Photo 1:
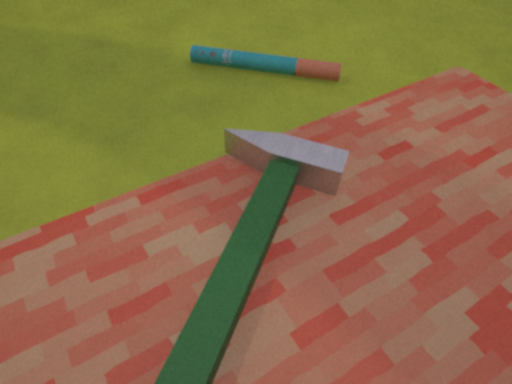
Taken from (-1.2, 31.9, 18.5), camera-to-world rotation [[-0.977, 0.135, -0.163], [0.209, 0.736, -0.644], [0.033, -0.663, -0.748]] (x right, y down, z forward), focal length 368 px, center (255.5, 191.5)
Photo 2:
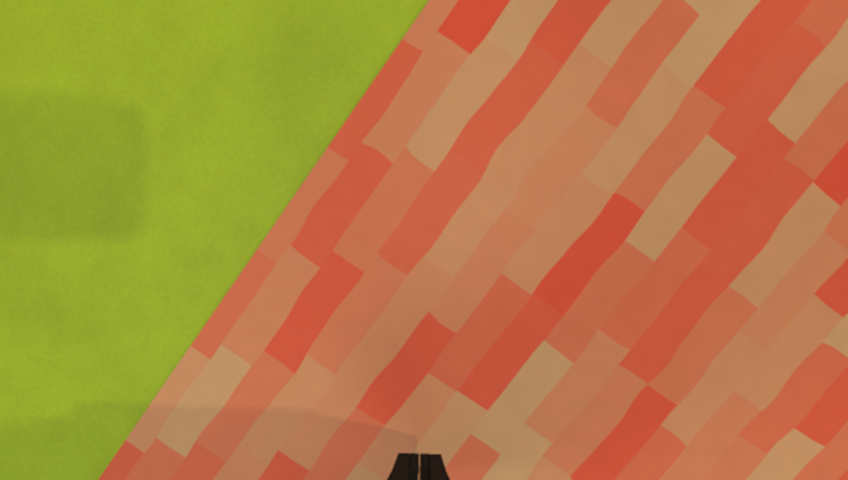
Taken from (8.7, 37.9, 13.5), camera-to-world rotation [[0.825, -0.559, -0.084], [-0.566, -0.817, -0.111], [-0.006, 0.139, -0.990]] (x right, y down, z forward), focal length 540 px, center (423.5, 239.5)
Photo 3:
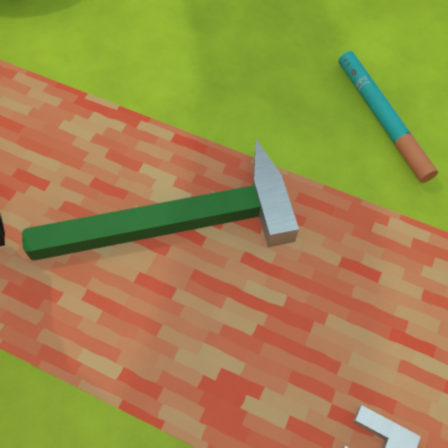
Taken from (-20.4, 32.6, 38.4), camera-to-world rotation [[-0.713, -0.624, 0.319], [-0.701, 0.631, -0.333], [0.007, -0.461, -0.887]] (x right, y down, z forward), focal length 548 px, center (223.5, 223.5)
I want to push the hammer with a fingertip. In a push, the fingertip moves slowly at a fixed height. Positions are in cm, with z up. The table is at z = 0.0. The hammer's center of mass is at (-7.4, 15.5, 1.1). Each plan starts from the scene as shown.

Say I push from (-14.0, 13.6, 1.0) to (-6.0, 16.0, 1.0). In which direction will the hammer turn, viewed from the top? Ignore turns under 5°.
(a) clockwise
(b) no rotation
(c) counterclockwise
a

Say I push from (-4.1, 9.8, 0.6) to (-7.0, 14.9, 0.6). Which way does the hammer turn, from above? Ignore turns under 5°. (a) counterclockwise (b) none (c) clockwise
a

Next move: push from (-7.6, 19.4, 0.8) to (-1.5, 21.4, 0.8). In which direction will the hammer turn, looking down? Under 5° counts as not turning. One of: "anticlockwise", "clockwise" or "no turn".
clockwise

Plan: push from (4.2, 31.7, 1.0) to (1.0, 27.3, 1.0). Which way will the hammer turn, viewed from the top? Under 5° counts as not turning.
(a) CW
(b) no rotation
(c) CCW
b

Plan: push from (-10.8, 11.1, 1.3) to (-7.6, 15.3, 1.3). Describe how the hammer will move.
It slides along with almost no turn.

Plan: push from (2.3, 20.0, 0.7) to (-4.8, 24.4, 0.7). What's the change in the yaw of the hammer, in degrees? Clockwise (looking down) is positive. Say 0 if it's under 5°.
-26

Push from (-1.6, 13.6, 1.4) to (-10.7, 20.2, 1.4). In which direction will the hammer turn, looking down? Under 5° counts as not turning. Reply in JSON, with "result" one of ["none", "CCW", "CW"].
{"result": "CCW"}

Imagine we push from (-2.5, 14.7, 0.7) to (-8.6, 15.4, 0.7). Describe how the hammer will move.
It slides along with almost no turn.

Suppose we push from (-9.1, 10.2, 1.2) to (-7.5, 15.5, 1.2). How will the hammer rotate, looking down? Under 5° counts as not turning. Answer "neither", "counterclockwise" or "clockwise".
neither
